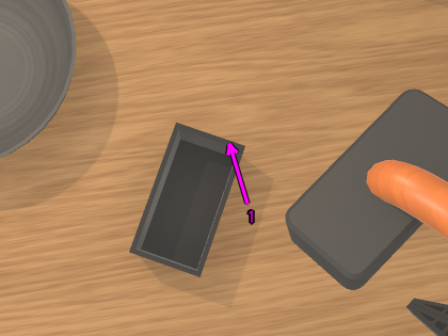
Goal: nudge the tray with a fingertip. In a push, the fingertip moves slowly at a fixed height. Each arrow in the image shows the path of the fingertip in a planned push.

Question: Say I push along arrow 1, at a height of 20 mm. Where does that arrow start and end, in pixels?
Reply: From (247, 202) to (229, 144)

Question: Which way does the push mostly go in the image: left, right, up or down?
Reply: up

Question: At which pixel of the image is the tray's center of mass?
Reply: (188, 201)

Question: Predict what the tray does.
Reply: It slides, and turns counterclockwise by about 15° (seen from above).
